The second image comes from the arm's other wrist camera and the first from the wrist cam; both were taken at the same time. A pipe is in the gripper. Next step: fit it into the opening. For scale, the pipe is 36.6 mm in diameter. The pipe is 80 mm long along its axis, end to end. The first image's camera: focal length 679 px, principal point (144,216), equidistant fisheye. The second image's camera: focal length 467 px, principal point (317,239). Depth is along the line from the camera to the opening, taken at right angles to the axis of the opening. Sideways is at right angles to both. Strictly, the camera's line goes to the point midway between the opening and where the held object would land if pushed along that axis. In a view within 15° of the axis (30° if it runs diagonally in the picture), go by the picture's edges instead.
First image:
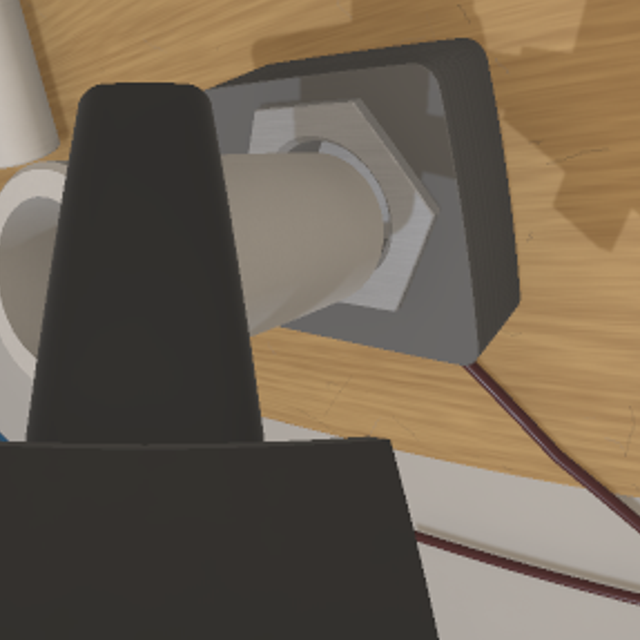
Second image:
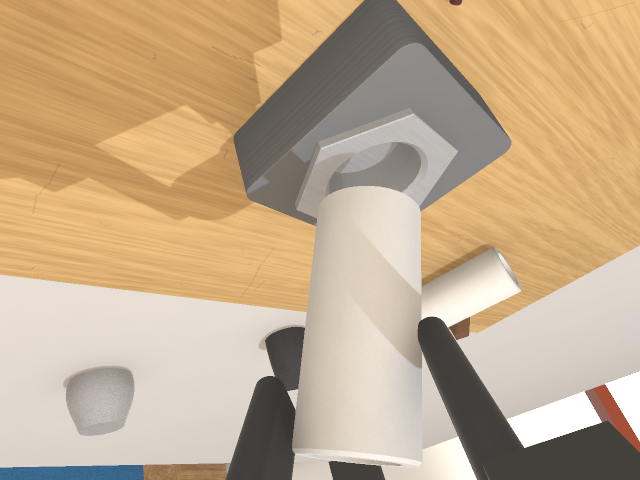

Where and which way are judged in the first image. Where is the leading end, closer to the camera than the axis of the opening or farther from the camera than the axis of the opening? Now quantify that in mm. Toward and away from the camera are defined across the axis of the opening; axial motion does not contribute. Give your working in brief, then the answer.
The first image: leading end at (314,228), opening at (325,210)
The second image: leading end at (368,214), opening at (376,181)
Let g be the gap along the axis, d the offset away from the first image's camera, and s the offset downward in the first image
s ≈ 2.3 mm
In the first image it looks 4.8 mm out along the axis: 0.71 g + 0.71 d - 0.01 s = 4.8
In the second image it looks -7.4 mm across the axis (right is positive): 0.78 d + 0.63 s = -7.4
Solving: g = 18.1 mm, d = -11.3 mm
Answer: 11.3 mm closer
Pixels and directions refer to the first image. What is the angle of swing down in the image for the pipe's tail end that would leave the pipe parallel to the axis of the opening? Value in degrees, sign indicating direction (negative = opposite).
11
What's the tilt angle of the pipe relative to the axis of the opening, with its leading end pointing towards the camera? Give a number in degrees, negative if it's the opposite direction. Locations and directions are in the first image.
-18
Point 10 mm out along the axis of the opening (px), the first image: (303,225)
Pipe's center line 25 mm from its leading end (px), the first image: (255,241)
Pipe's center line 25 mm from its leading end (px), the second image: (365,278)
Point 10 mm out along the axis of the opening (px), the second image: (385,201)
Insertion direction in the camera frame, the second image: [-0.26, -0.81, 0.52]
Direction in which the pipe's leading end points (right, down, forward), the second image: [0.10, -0.88, 0.46]
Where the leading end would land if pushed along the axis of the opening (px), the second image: (353,177)
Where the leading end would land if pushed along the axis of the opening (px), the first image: (355,199)
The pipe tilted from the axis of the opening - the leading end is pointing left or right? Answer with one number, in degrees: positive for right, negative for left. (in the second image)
21
